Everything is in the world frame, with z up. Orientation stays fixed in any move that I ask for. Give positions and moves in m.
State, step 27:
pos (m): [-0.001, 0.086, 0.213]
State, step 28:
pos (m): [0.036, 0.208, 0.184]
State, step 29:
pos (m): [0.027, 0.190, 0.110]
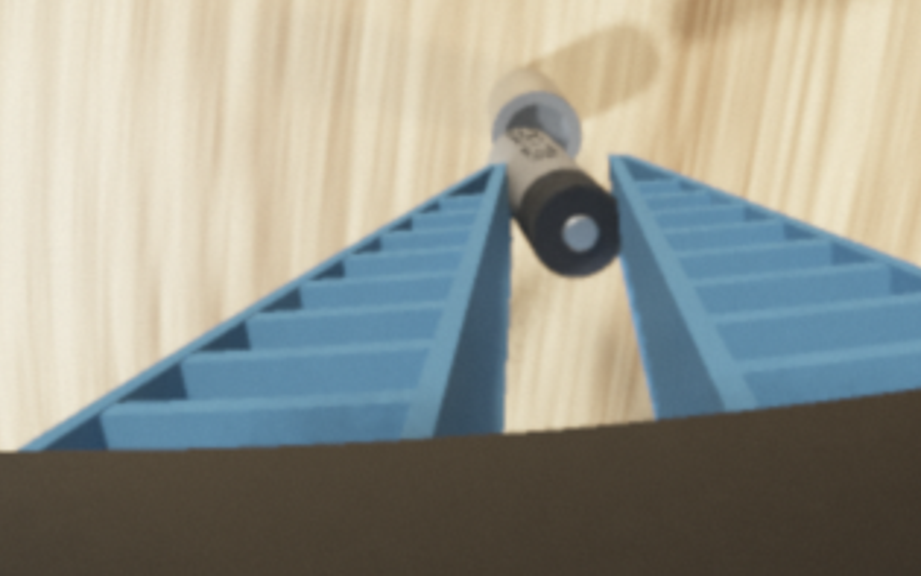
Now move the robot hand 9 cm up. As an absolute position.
[0.027, 0.190, 0.200]

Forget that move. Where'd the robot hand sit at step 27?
[-0.001, 0.086, 0.213]
